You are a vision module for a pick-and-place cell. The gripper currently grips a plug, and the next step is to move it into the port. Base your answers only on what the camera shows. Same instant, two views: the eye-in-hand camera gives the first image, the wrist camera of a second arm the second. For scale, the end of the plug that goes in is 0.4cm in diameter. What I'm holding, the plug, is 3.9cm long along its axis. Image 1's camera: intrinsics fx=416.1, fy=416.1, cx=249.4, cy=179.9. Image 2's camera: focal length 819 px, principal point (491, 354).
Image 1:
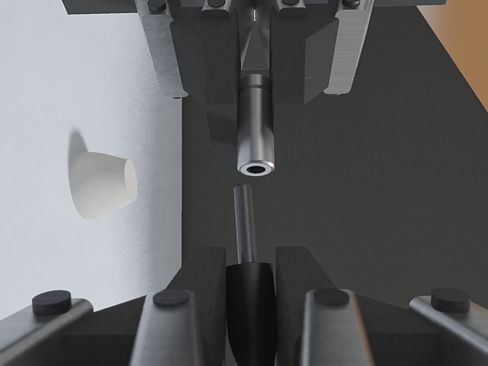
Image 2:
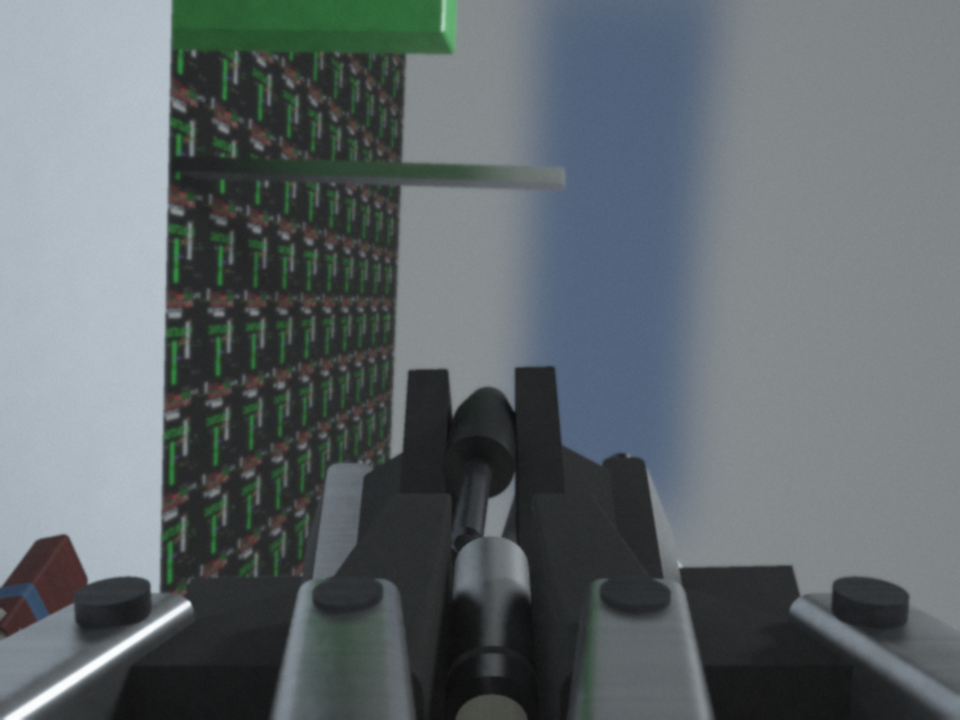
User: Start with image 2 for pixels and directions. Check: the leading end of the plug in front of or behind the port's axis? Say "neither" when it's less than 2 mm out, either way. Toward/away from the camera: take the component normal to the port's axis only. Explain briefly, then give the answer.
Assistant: Image 2: tip at (465, 544), port at (491, 566)
Image 1: tip at (242, 185), port at (256, 169)
Let g be the gap along the axis, d the offset away from image 2's camera, and s the offset to the right in image 2
s ≈ -3.1 mm
In image 2 it looks 2.6 mm out along the axis: 0.55 g - 0.83 d - 0.02 s = 2.6
In image 1 it looks 3.5 mm out along the axis: 0.91 g - 0.41 d - 0.02 s = 3.5
Solving: g = 3.4 mm, d = -0.8 mm
So: neither

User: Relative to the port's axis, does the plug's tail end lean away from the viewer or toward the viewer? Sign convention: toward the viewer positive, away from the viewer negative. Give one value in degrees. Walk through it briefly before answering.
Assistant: Tip at (465, 544)
30 mm back along its center line: (484, 429)
If it were straight, that would be at (471, 437)
The difference has a component of 9.0 px toward the viewer
At about 5.99 px/mm, that's 9.0 / 5.99 = 1.5 mm
Its tail end leans asin(1.5 / 30) = 3° that way, so its tip points away from the viewer
So: 3

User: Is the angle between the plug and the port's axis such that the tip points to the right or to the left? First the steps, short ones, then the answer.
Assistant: Tip at (465, 544)
30 mm back along its center line: (484, 429)
If it were straight, that would be at (471, 437)
The difference has a component of 12.7 px to the right
At about 6.55 px/mm, that's 12.7 / 6.55 = 1.9 mm
Its tail end leans asin(1.9 / 30) = 4° that way, so its tip points to the left
So: left
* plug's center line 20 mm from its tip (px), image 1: (249, 276)
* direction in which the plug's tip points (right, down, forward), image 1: [-0.07, -0.94, 0.34]
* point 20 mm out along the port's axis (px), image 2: (491, 483)
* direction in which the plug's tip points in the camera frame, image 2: [-0.07, 0.37, -0.93]
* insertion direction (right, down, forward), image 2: [0.00, 0.32, -0.95]
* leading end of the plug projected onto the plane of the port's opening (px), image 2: (464, 560)
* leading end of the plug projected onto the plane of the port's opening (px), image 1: (242, 171)
